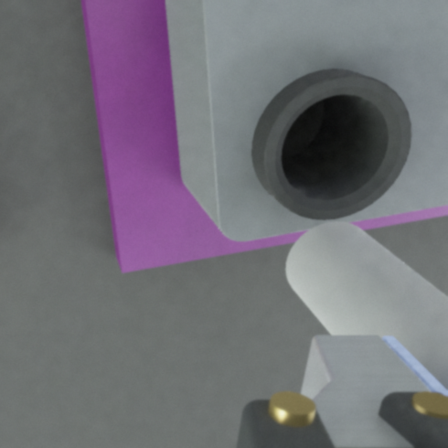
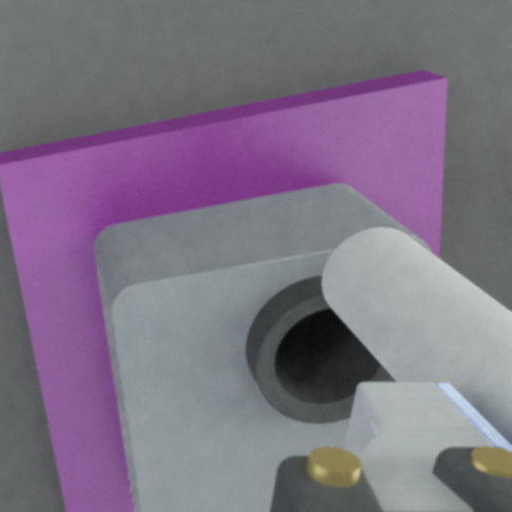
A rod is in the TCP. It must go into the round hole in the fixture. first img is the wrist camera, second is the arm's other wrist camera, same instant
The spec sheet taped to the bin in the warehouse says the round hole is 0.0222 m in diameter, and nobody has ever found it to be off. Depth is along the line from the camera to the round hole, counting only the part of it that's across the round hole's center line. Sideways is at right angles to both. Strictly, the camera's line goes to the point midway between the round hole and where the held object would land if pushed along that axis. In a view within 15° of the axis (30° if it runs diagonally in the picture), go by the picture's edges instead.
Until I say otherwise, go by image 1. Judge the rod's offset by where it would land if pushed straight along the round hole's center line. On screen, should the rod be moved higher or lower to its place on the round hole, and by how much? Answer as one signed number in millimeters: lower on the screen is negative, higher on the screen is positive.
+21.7 mm
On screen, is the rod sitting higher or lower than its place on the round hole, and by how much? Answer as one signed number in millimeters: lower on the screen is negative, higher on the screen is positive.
-21.7 mm
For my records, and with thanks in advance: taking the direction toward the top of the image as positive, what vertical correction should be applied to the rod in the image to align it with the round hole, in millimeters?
+21.7 mm
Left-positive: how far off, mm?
0.7 mm
